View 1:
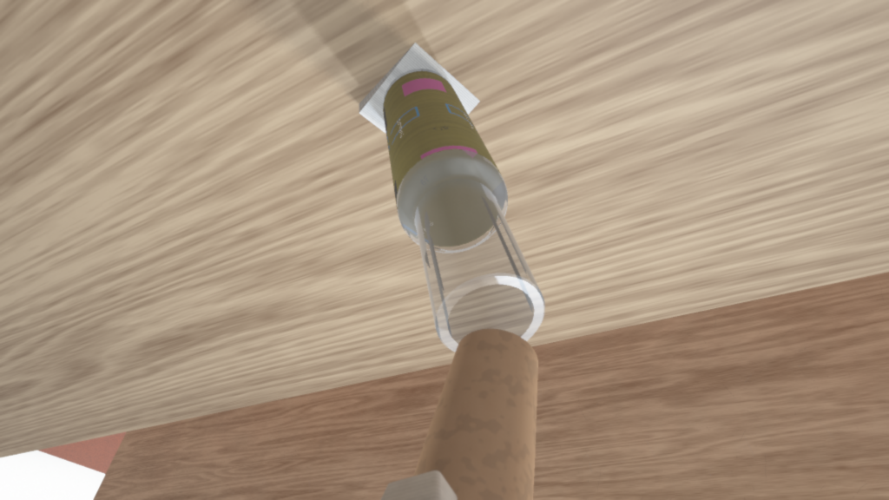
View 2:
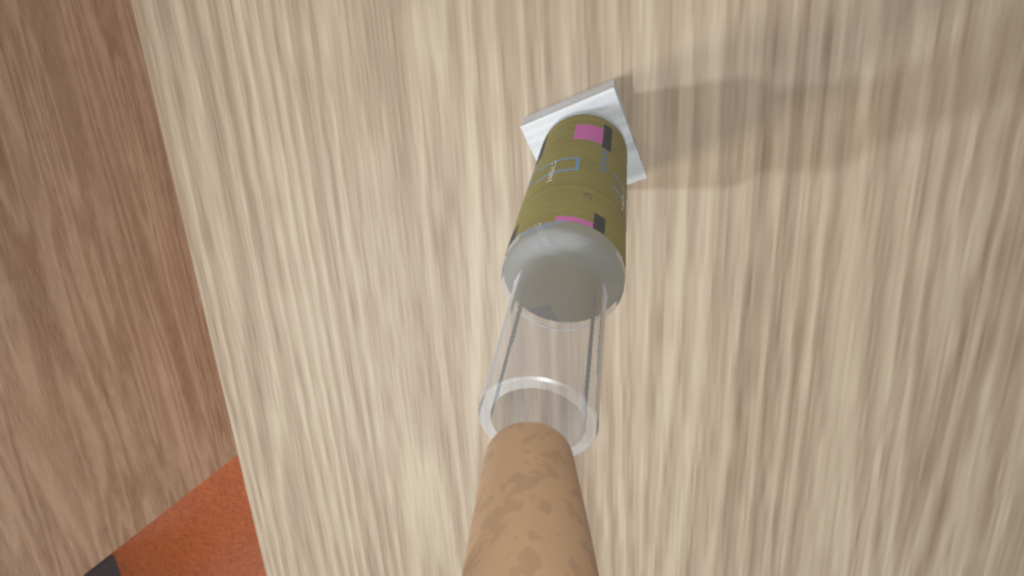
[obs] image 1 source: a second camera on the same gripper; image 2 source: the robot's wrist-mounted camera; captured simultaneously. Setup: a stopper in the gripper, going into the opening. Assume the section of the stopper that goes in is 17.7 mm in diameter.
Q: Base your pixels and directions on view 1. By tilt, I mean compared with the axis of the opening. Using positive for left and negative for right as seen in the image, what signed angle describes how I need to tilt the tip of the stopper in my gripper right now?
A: 20°

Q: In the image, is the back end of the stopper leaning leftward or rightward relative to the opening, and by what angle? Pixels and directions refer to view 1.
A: Leftward, 20°

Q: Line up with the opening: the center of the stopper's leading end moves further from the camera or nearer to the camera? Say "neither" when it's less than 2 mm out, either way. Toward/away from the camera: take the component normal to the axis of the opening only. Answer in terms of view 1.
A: neither

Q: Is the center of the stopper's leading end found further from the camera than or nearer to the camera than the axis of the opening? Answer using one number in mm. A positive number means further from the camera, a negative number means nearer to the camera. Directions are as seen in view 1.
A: 0.3

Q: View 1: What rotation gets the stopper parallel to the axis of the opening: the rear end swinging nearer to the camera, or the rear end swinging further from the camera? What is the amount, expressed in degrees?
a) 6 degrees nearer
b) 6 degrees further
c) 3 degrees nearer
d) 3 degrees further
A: b

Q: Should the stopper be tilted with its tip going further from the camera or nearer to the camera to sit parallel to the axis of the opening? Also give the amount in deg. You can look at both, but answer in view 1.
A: Nearer, 6 degrees

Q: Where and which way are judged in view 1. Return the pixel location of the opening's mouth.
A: (491, 319)

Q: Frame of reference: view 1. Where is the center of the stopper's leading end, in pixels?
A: (496, 359)

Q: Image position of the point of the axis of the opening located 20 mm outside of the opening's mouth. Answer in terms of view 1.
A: (516, 395)

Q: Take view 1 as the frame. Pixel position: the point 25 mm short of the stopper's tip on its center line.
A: (474, 479)

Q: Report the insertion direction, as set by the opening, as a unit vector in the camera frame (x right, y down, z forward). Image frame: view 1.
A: [-0.15, -0.56, 0.81]

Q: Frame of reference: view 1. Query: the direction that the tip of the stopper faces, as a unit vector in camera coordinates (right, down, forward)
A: [0.22, -0.55, 0.80]

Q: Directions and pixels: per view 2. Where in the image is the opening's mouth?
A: (537, 422)

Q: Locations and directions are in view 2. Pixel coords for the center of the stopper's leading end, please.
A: (528, 461)

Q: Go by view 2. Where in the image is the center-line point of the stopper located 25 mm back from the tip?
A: (530, 567)

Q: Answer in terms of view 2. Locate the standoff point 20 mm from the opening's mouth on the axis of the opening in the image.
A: (521, 514)

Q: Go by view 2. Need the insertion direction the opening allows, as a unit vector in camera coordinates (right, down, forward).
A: [0.17, -0.58, 0.80]

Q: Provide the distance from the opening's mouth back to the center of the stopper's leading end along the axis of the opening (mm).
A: 10.5 mm

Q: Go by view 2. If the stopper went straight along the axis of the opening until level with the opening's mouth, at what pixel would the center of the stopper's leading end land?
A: (536, 417)

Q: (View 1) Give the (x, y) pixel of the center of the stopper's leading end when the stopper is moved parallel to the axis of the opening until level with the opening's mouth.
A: (484, 322)
